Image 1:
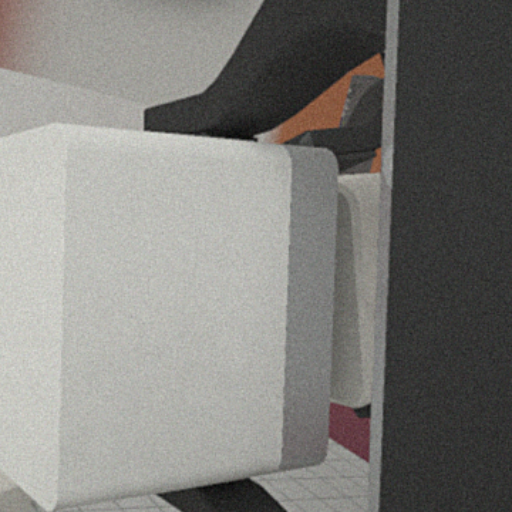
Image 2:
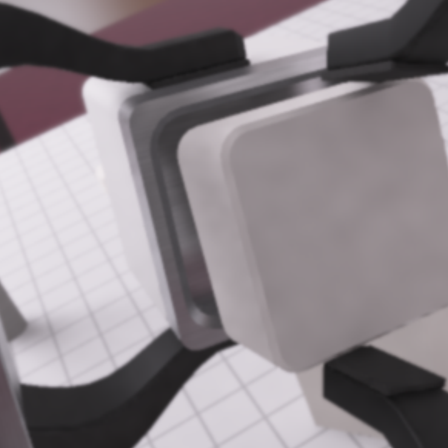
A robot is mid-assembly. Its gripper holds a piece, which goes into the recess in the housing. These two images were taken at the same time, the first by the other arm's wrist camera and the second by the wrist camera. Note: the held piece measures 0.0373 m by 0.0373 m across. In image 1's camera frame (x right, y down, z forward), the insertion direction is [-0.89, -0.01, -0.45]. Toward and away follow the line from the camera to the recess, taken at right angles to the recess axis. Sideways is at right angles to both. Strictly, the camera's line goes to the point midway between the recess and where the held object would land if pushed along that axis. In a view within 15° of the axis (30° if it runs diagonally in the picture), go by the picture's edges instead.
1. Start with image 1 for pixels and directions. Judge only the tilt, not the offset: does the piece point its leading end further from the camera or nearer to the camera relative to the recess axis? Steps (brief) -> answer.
Leading end at (274, 290)
20 mm back along its center line: (348, 271)
If it were straight, that would be at (355, 288)
The difference has a component of 4.7 px further from the camera
At about 4.05 px/mm, that's 4.7 / 4.05 = 1.2 mm
Its tail end leans asin(1.2 / 20) = 3° that way, so its leading end points nearer to the camera
Final answer: nearer
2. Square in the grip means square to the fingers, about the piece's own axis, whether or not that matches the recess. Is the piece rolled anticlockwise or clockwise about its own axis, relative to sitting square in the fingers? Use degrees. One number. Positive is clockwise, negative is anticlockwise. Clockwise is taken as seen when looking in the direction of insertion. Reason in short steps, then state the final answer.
Across its leading end, its midline runs from (265, 192) to (282, 386)
Square in the fingers, that would run from (246, 197) to (303, 387)
So it's rolled about 16° anticlockwise
Final answer: -16
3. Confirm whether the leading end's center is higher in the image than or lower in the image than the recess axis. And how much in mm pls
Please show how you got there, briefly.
Leading end at (274, 290), recess at (230, 294)
Gap along the axis ≈ 9.5 mm
Pushed straight in, it lands at (231, 291)
Its miss has a component of 3.1 px toward the top of the picture
Scale that way ≈ 5.78 px/mm
Offset = 3.1 / 5.78 = 0.5 mm
Final answer: 0.5 mm higher
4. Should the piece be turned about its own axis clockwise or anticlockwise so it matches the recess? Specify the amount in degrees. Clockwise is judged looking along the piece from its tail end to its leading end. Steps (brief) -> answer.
Across its leading end, its midline runs from (265, 192) to (282, 386)
Matched to the recess, that would run from (265, 192) to (282, 386)
So it's rolled about 0°
Final answer: 0 degrees
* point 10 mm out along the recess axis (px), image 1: (274, 293)
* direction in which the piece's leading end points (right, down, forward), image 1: [-0.85, 0.16, -0.51]
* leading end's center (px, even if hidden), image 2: (296, 209)
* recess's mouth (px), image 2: (277, 198)
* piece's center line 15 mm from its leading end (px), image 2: (341, 217)
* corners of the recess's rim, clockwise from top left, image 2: (153, 124), (354, 69), (382, 261), (201, 328)
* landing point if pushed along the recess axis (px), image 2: (274, 196)
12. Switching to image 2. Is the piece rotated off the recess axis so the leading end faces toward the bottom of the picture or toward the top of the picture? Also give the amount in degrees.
10 degrees down
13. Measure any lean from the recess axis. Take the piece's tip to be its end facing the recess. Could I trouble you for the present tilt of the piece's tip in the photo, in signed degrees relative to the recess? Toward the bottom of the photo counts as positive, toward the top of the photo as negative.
+10°
